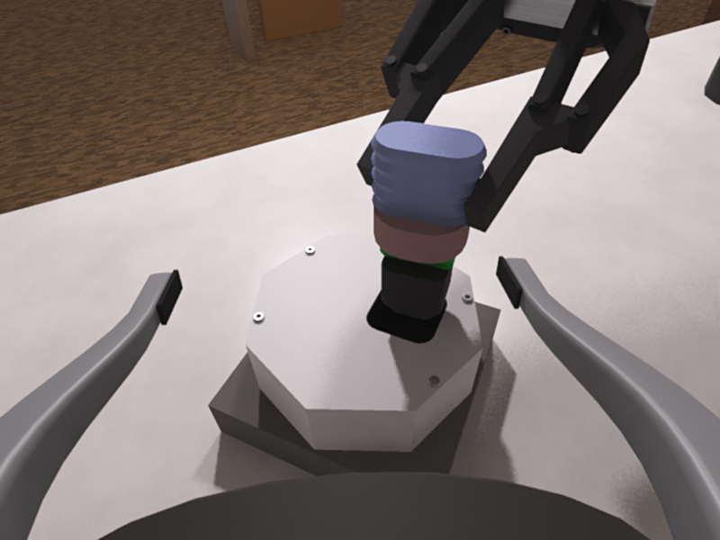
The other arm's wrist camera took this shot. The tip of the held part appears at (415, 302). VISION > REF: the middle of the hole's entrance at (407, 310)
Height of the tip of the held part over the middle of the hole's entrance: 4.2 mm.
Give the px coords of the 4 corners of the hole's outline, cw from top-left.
(388, 278), (449, 297), (428, 346), (363, 323)
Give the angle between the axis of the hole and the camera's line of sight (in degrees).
40°
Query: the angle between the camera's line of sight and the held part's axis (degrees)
41°
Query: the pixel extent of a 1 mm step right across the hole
2.1
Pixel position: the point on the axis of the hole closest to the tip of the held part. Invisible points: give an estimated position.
(407, 304)
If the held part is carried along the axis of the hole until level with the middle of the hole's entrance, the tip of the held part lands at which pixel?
(414, 307)
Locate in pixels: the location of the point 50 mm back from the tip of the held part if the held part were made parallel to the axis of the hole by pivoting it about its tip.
(422, 221)
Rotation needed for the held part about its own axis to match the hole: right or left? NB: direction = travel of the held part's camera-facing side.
left
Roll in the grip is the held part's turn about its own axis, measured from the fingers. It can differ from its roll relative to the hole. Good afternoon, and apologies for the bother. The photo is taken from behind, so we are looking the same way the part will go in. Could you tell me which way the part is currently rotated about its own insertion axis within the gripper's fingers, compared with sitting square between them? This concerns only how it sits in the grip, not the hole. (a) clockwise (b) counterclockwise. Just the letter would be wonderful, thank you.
b
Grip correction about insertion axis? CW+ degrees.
+17°
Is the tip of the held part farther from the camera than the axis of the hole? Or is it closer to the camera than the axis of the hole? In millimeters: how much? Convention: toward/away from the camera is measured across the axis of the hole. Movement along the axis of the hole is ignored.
farther, 2 mm
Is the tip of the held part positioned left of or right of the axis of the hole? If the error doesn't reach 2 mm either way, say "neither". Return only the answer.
right
